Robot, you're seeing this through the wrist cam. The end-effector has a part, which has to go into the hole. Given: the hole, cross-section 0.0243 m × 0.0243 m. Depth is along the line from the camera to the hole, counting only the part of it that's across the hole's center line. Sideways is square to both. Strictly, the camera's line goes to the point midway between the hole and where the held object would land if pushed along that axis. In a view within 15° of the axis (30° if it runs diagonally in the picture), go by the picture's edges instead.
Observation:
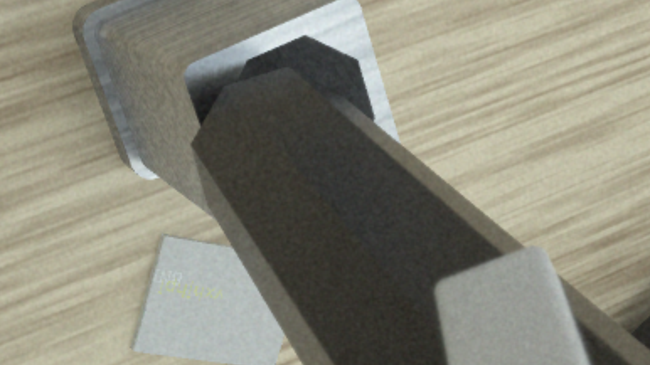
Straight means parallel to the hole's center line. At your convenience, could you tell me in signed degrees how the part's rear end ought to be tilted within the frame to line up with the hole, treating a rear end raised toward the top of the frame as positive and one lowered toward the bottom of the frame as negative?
+7.3°
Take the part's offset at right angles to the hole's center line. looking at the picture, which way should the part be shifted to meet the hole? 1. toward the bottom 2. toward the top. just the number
2
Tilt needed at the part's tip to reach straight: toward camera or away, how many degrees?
Toward, 6.8°
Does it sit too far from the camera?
No.
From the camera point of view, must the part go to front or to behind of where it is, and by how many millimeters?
To behind, 4.4 mm
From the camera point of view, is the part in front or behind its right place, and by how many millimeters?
In front, 4.4 mm
